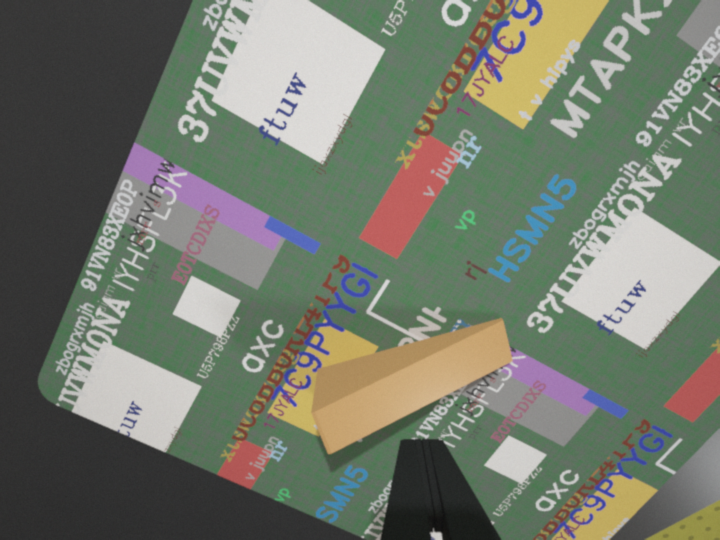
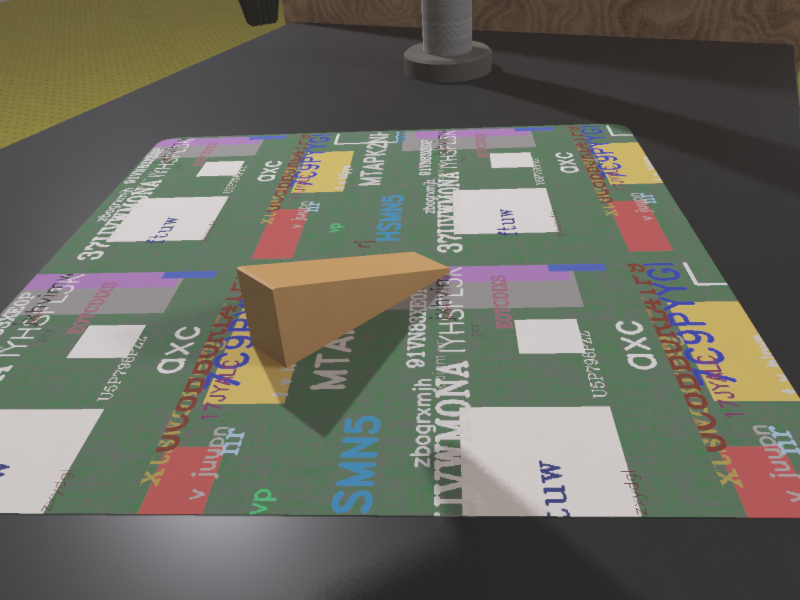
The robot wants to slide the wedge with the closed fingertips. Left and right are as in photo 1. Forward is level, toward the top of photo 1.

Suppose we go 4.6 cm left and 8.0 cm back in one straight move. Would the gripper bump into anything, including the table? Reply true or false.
false
